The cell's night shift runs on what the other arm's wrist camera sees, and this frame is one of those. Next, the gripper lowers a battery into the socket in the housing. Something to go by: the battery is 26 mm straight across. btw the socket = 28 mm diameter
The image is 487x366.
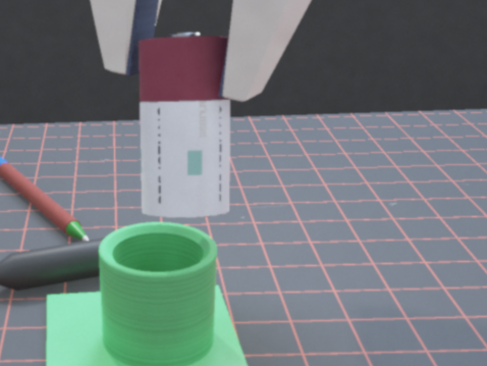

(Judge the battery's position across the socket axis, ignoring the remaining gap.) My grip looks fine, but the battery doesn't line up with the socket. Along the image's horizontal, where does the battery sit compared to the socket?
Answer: To the right of it.

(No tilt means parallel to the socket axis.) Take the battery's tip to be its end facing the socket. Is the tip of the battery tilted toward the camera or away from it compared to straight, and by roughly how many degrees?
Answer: Toward the camera, 16°

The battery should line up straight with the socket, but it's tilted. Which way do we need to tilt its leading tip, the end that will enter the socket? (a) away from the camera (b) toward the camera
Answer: a

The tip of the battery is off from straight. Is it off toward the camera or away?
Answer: toward
